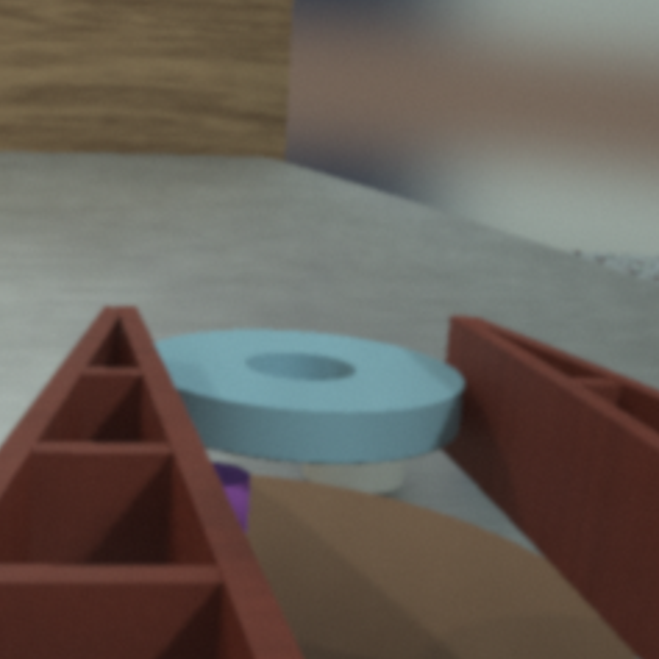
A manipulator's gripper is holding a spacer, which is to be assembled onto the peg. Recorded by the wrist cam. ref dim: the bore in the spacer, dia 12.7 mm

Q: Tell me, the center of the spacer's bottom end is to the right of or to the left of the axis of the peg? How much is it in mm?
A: 9 mm right

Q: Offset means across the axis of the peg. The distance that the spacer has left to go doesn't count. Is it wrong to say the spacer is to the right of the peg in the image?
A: No

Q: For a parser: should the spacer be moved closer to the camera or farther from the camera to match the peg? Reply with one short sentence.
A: It should be moved closer to the camera.

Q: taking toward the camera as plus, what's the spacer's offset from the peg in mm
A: -6 mm

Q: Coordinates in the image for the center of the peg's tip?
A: (211, 473)

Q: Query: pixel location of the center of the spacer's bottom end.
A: (296, 413)

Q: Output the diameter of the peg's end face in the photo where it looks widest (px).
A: 79

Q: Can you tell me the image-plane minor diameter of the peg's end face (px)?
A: 25

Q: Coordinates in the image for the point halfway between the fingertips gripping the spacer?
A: (292, 377)

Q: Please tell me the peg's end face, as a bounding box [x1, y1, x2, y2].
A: [171, 461, 250, 486]

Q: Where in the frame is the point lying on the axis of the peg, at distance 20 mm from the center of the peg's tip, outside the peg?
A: (222, 296)

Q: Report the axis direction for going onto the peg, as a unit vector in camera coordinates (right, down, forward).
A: [-0.03, 0.96, 0.28]

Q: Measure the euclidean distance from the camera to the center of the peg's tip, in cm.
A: 14.1 cm

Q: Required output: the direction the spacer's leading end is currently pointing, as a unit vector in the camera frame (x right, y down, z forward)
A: [-0.03, 0.96, 0.28]

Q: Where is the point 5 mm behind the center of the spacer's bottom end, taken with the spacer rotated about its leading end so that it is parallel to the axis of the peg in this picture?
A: (300, 370)

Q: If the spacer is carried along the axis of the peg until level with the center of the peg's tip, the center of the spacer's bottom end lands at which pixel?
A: (292, 463)
